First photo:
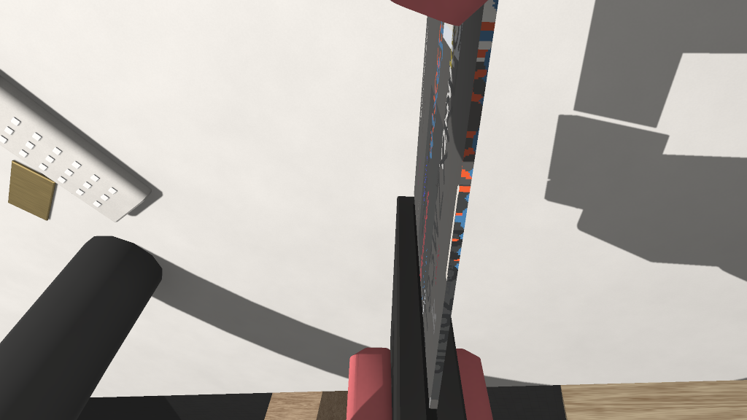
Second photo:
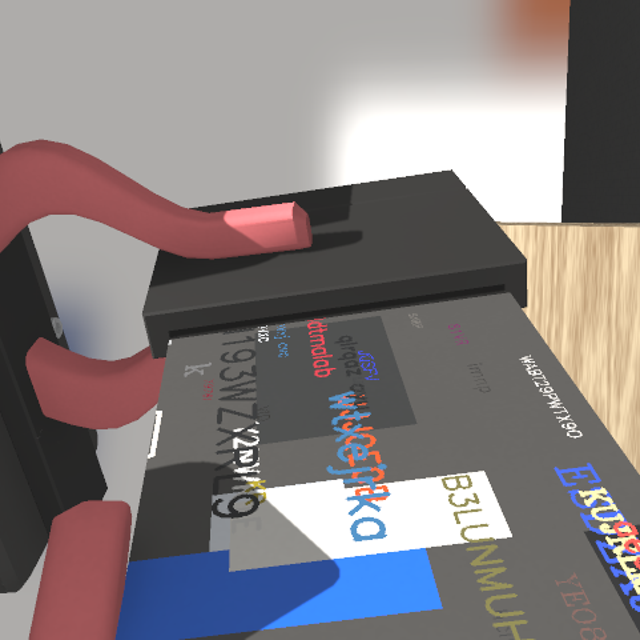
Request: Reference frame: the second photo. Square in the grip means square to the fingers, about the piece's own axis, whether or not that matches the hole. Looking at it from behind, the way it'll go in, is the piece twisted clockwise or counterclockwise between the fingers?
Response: counterclockwise

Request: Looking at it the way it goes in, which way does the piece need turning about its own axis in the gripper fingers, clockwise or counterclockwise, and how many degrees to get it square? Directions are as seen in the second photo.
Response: 7.9° clockwise
